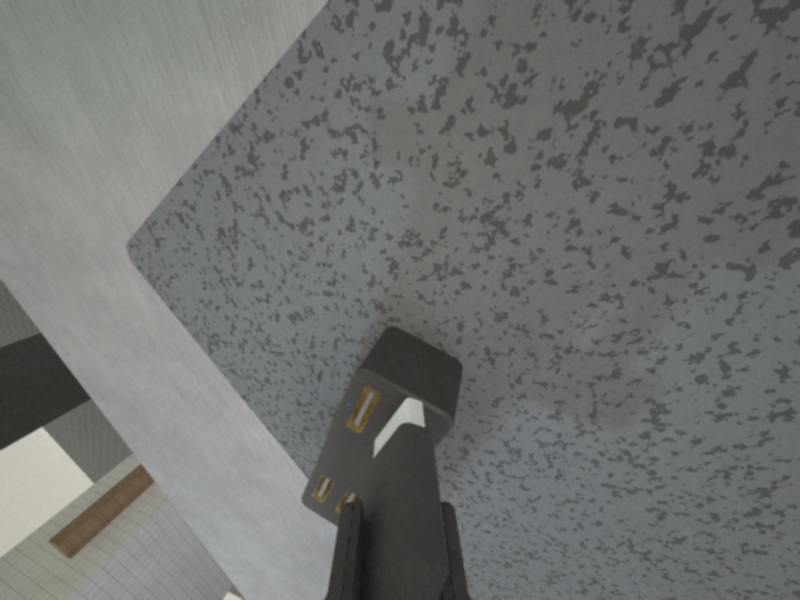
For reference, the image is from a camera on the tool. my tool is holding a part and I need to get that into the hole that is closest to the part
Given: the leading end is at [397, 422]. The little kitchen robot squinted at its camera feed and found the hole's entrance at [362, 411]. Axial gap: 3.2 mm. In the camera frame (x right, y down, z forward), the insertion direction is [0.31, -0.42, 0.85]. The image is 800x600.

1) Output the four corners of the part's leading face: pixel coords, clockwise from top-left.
[407, 396], [423, 402], [388, 445], [373, 441]
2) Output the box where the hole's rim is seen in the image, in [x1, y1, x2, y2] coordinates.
[347, 385, 379, 433]
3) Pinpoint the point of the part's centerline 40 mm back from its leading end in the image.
[397, 563]
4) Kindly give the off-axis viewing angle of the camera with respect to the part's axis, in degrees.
54°
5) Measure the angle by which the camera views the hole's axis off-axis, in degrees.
54°
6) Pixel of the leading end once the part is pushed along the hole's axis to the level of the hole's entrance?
[399, 416]
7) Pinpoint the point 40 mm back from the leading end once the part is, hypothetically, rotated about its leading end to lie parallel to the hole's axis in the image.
[348, 549]
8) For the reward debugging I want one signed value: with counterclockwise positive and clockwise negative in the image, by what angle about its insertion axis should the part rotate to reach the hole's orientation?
5°
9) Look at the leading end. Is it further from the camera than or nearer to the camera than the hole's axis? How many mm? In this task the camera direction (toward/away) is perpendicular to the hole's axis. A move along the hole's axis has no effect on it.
Nearer, 7.9 mm
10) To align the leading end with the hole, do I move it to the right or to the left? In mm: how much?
Left, 14.4 mm
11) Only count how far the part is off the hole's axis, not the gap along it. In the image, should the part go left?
Yes
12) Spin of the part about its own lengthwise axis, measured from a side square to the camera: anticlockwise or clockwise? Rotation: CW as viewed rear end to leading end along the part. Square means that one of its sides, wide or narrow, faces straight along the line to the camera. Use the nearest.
Clockwise
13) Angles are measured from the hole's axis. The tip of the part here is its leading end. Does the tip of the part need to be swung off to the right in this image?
Yes.
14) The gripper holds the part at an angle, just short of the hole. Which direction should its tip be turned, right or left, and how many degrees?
Right, 18 degrees
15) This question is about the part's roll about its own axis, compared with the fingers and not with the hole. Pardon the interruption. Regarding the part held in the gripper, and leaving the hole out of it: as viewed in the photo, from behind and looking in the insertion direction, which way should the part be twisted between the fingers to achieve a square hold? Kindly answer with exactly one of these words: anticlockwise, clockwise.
anticlockwise
